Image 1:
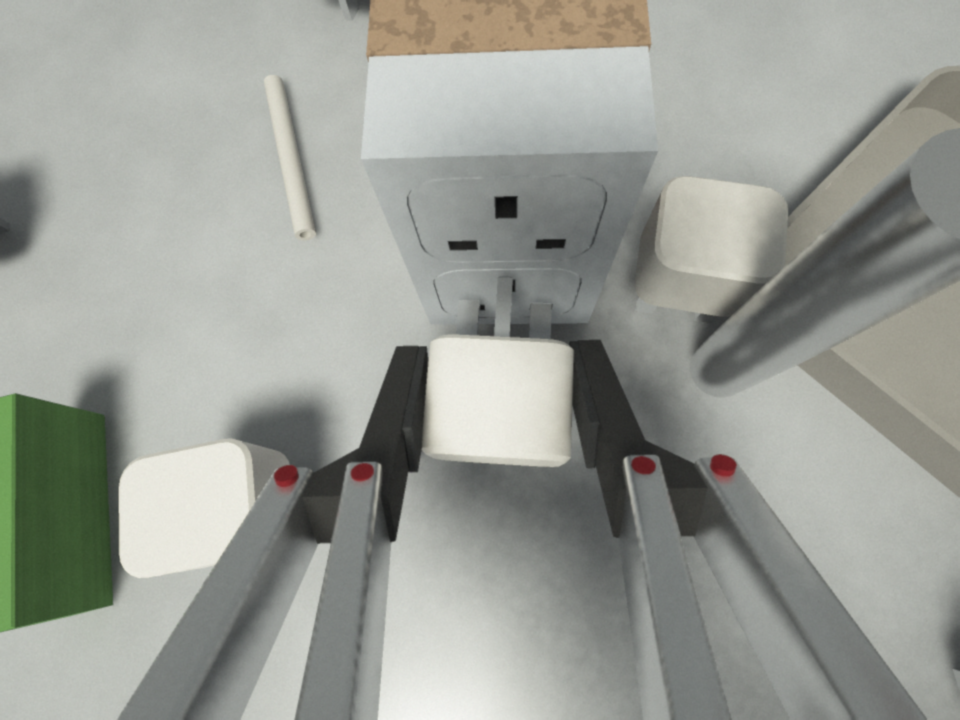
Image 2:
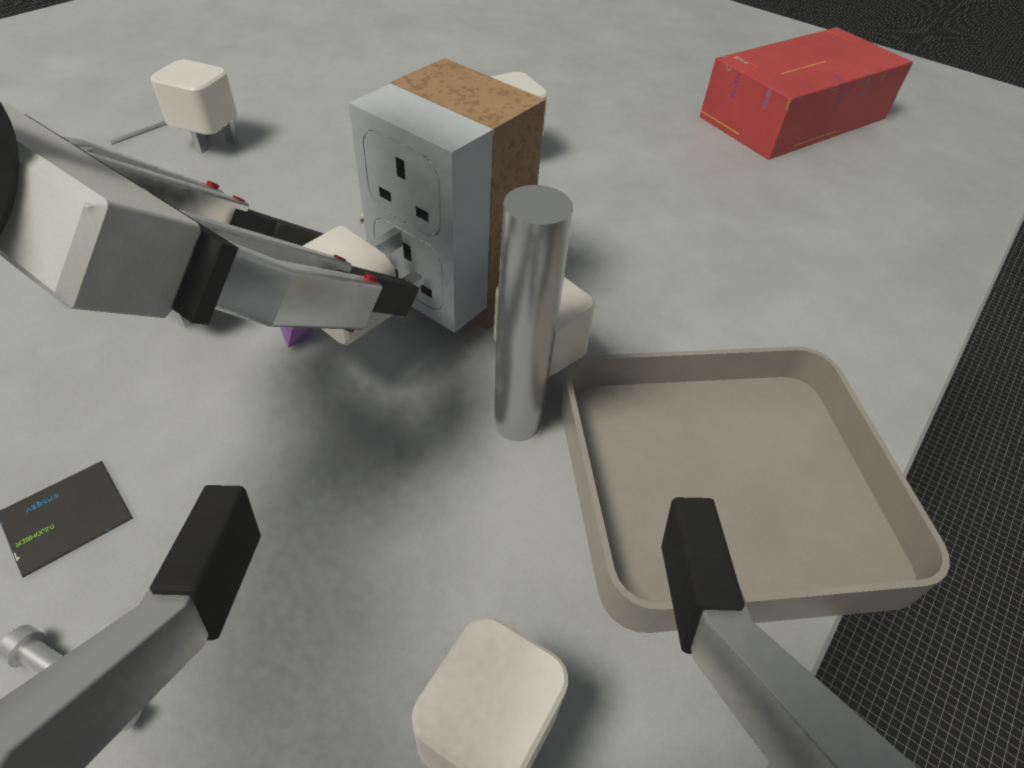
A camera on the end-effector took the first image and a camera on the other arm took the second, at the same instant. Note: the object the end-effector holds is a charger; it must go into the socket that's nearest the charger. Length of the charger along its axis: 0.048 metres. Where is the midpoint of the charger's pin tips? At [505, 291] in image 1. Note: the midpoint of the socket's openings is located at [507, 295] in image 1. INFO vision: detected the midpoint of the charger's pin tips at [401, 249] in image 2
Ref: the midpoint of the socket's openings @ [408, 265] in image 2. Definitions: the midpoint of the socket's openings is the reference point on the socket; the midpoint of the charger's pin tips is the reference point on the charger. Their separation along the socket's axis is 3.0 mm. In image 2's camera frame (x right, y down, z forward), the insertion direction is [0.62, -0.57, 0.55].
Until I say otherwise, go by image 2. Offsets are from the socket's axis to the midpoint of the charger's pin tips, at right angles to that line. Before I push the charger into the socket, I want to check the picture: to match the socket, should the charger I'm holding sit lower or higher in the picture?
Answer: lower
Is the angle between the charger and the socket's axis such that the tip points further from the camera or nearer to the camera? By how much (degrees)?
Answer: Nearer, 3.7 degrees
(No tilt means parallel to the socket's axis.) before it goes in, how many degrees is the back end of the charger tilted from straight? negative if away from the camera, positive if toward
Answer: -3.7°
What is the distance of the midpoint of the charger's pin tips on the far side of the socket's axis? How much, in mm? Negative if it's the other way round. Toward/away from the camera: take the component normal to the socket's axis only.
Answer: -7.1
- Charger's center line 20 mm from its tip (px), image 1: [501, 358]
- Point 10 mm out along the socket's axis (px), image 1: [507, 326]
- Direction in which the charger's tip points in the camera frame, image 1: [0.06, -0.97, 0.24]
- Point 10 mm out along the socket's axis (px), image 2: [392, 275]
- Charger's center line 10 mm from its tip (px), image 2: [384, 259]
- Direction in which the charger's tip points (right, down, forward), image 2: [0.66, -0.56, 0.50]
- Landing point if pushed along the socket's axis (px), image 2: [405, 246]
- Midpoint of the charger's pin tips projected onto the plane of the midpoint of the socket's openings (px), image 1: [505, 282]
